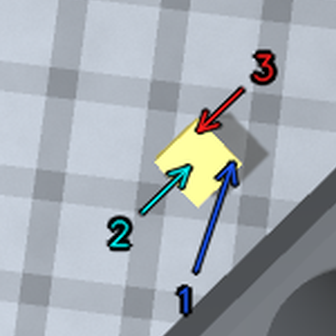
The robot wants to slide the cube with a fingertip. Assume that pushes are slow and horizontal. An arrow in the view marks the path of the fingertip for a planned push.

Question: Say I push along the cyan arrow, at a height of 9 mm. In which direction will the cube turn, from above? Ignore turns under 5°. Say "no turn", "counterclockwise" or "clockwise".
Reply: no turn
